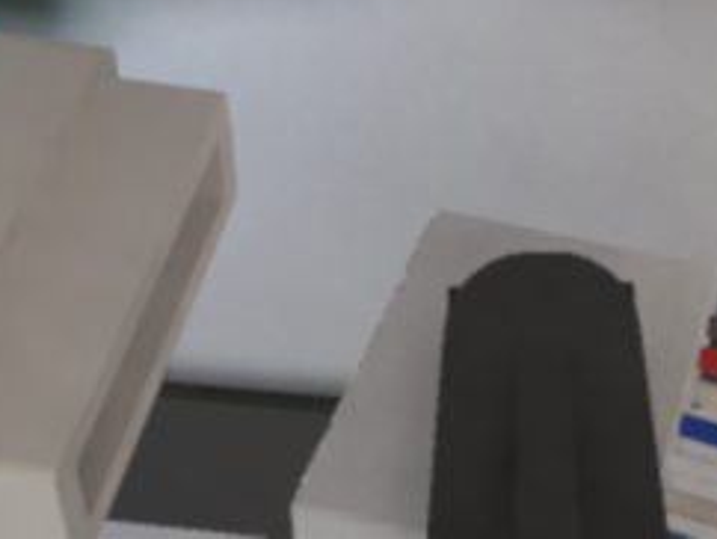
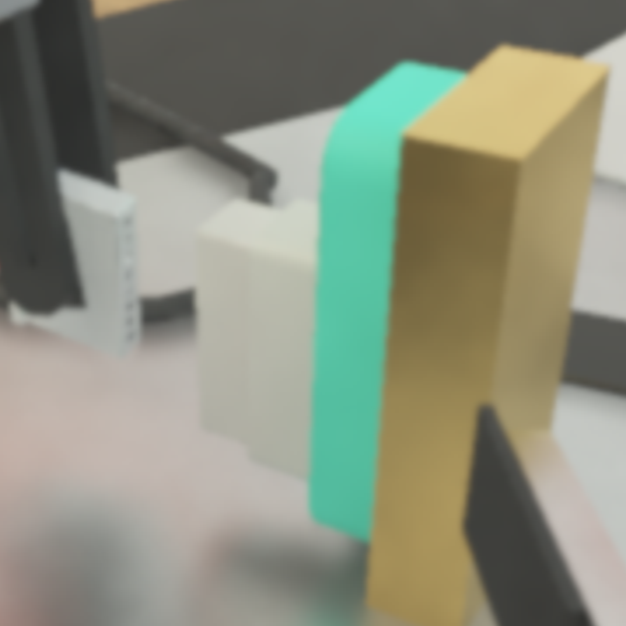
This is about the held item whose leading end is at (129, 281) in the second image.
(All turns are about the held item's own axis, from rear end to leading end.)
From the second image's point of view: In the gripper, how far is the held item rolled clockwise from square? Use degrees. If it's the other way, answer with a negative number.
-9

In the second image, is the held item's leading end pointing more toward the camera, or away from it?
toward

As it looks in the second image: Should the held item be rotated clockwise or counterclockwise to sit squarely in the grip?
clockwise
